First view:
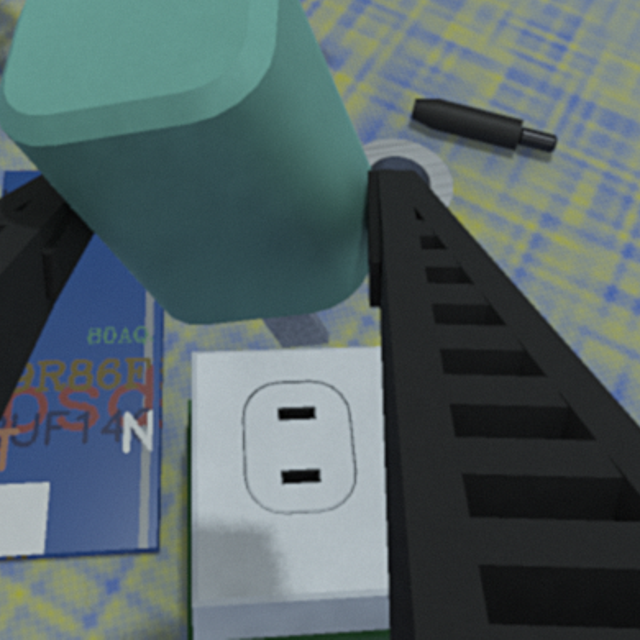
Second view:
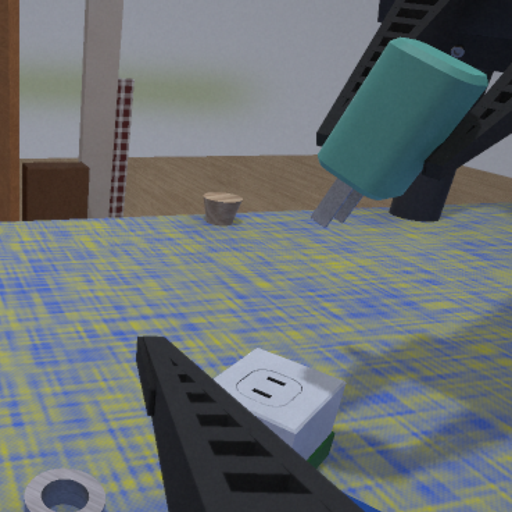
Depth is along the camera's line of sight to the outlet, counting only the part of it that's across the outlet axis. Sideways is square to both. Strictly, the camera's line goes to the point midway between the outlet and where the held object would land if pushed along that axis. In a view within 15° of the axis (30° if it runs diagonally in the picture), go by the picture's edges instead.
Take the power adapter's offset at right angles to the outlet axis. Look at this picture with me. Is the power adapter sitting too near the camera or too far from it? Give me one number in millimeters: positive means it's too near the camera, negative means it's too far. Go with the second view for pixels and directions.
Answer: -5 mm

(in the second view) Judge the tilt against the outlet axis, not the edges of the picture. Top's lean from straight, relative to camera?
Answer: 7° toward the camera.

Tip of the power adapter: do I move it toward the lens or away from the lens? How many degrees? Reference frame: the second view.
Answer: Toward the lens, 7°

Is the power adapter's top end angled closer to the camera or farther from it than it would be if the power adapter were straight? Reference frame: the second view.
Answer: It's angled closer to the camera.

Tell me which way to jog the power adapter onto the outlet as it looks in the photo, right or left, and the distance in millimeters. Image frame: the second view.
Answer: Left, 6 millimeters

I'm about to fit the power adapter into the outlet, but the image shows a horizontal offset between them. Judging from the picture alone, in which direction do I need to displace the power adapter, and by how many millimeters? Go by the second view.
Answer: Left, 6 mm.

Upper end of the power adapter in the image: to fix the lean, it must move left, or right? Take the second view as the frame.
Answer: left

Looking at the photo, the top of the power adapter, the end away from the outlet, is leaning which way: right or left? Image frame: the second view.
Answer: right

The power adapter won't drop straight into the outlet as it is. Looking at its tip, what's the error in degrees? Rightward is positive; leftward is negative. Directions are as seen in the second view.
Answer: -20°

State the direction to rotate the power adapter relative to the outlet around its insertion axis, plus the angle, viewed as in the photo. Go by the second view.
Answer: counterclockwise, 6°

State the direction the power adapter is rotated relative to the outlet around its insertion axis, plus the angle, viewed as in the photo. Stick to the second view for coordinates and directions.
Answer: clockwise, 6°
